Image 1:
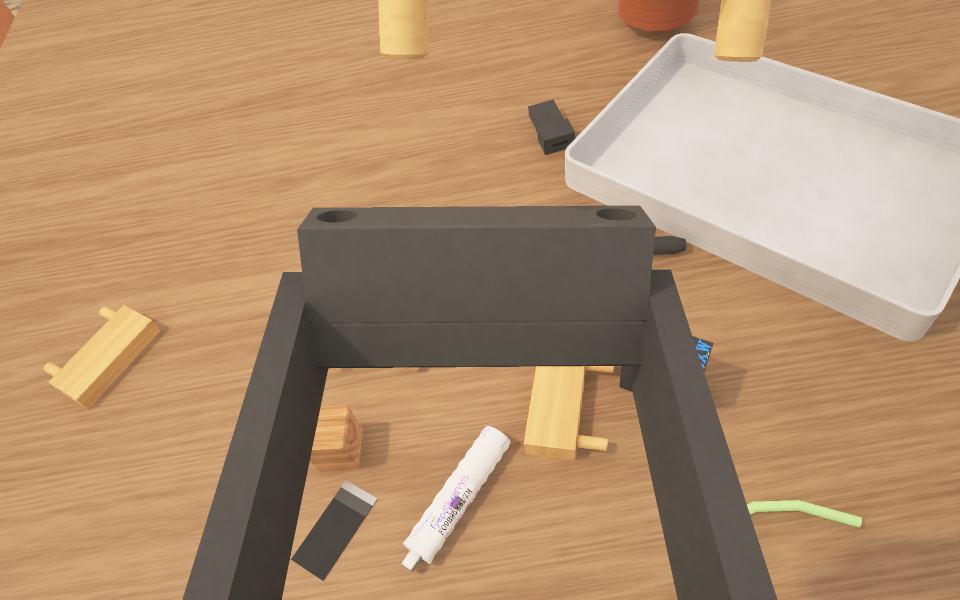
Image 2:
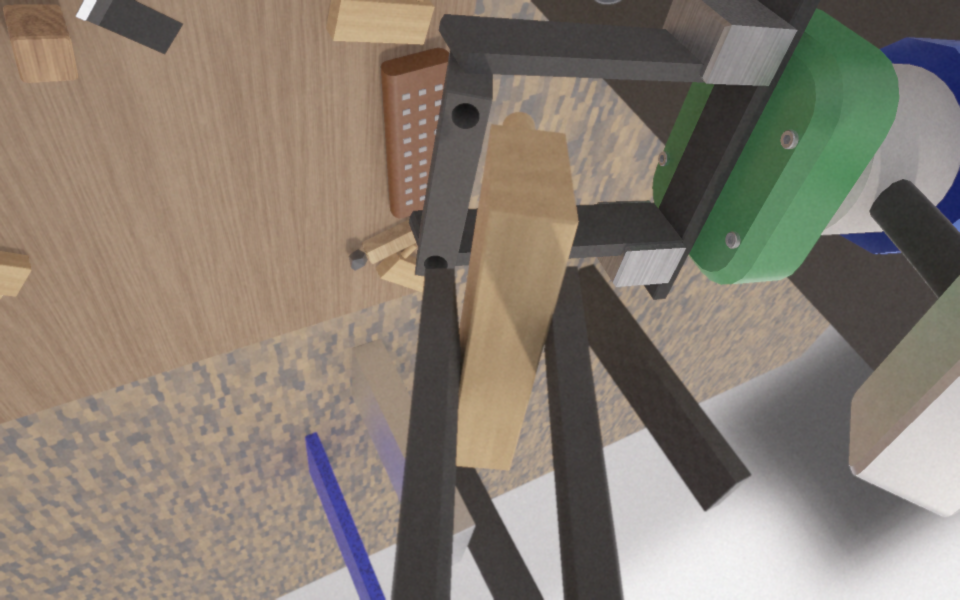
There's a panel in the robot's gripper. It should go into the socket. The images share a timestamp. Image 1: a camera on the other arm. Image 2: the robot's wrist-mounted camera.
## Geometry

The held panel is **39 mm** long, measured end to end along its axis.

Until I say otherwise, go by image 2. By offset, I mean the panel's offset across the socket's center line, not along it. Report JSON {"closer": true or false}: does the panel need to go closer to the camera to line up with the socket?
{"closer": false}
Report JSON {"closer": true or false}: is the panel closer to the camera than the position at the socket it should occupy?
{"closer": true}
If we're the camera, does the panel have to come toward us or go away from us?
away from us
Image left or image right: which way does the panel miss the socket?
Image right
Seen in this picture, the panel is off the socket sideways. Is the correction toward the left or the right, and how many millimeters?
Toward the left, 11.2 mm
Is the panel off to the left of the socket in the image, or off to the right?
It's off to the right.
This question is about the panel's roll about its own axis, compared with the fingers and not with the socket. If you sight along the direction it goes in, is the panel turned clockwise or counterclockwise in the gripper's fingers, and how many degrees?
Clockwise, 9.4 degrees
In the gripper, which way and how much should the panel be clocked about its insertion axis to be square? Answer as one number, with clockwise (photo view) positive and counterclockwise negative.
-9.4°
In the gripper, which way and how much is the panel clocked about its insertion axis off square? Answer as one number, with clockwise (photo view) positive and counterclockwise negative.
9.4°
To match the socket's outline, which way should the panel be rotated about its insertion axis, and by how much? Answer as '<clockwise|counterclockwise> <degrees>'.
clockwise 3.6
